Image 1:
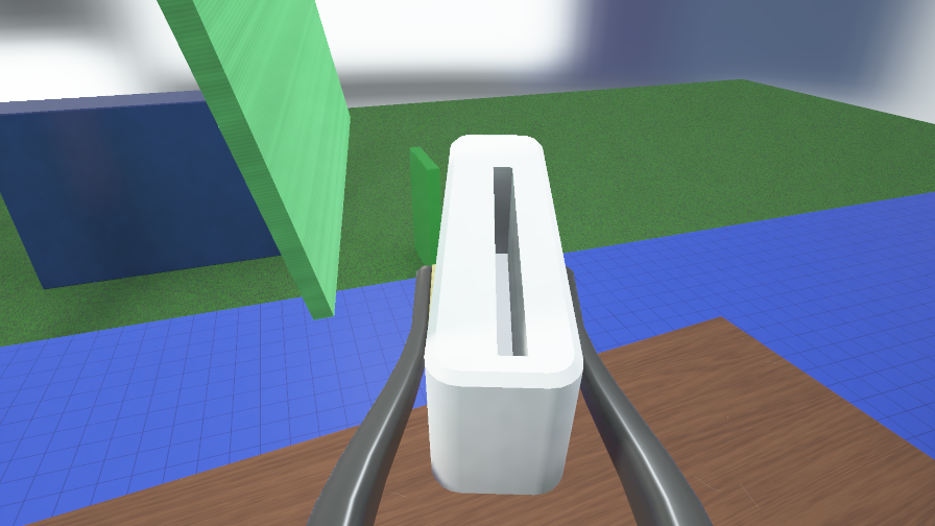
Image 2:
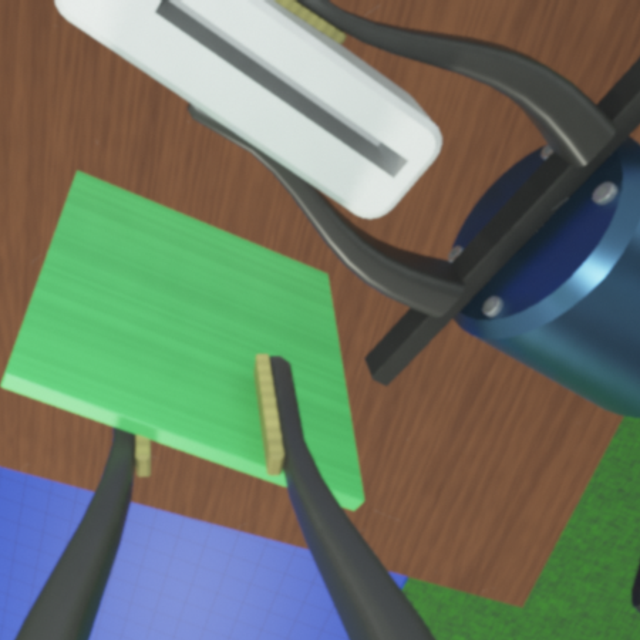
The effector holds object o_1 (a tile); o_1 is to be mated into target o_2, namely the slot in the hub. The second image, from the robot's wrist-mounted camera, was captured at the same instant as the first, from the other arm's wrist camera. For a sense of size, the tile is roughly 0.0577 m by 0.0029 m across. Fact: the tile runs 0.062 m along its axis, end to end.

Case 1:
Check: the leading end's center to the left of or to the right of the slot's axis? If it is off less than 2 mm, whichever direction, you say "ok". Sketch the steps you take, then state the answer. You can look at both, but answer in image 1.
Leading end at (336, 197), slot at (506, 239)
Gap along the axis ≈ 9.3 mm
Pushed straight in, it lands at (343, 240)
Its miss has a component of 163.2 px to the left
Scale that way ≈ 5.36 px/mm
Offset = 163.2 / 5.36 = 30.4 mm
Answer: left
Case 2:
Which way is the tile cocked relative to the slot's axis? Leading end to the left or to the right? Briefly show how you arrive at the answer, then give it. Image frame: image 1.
Leading end at (336, 197)
30 mm back along its center line: (273, 22)
If it were straight, that would be at (306, 13)
The difference has a component of 30.2 px to the left
At about 7.27 px/mm, that's 30.2 / 7.27 = 4.2 mm
Its tail end leans asin(4.2 / 30) = 8° that way, so its leading end points to the right
Answer: right
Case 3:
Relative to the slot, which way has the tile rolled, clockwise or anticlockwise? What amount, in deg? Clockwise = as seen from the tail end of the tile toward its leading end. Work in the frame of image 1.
anticlockwise, 8°
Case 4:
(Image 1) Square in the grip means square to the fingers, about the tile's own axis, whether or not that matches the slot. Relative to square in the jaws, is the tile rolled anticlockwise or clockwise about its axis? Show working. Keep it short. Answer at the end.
Across its leading end, its midline runs from (328, 198) to (344, 195)
Square in the fingers, that would run from (328, 200) to (343, 193)
So it's rolled about 24° clockwise
Answer: clockwise
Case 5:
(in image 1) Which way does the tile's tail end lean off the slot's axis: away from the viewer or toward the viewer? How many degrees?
toward, 6°
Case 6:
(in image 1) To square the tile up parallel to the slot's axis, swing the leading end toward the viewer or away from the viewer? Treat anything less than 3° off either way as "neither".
toward
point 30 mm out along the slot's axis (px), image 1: (515, 78)
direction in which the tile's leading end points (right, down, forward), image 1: [0.13, 0.72, 0.68]
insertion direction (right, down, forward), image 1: [0.00, 0.80, 0.60]
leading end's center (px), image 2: (203, 228)
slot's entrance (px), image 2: (285, 88)
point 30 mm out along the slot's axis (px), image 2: (291, 125)
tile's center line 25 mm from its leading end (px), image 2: (199, 299)
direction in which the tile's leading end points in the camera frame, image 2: [0.10, -0.65, 0.75]
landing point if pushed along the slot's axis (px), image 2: (206, 213)
